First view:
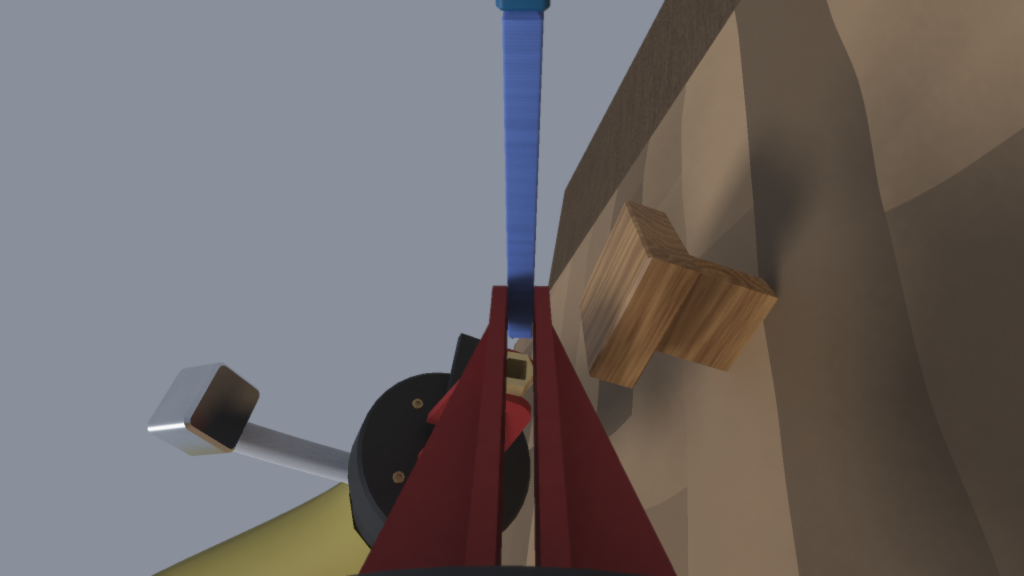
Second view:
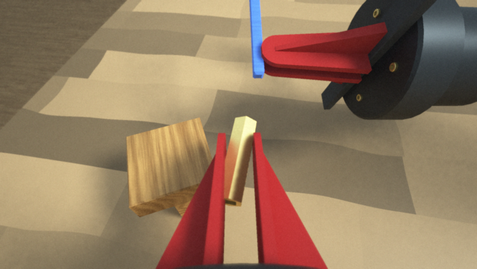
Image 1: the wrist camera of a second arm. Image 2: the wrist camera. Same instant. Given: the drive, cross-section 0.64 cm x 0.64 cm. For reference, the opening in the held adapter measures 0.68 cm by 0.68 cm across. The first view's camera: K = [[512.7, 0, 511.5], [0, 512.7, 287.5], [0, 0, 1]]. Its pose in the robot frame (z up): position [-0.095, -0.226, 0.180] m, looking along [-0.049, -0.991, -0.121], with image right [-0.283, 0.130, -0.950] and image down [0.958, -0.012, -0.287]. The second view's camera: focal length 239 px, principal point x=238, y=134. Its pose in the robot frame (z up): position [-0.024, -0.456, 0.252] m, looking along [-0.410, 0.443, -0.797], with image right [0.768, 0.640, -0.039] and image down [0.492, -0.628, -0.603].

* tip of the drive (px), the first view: x=520, y=331
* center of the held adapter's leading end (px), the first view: x=516, y=368
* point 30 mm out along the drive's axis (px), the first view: x=520, y=391
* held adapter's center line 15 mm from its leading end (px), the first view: x=509, y=384
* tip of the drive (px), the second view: x=258, y=76
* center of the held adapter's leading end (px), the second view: x=245, y=122
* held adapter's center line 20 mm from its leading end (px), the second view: x=238, y=155
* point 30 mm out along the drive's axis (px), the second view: x=261, y=122
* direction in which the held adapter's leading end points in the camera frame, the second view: [0.19, -0.85, 0.50]
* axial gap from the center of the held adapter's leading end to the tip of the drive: 3.1 cm
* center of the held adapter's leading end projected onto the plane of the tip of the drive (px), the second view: x=244, y=74
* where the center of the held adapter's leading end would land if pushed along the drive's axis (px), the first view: x=516, y=307
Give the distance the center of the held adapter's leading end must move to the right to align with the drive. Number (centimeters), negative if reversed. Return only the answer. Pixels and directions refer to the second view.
0.8
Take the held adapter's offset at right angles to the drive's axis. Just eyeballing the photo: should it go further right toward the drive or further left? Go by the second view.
It should go further right.
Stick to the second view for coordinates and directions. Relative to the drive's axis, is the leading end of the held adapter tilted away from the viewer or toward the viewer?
away
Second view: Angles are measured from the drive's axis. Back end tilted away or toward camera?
toward
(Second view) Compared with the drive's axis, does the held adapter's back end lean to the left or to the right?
left
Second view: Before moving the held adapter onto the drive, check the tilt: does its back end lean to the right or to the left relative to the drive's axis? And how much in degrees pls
11° left
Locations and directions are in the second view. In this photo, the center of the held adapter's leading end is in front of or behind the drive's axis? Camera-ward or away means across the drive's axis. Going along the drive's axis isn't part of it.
in front
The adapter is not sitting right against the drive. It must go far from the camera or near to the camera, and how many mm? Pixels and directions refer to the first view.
Near to the camera, by 9 mm.
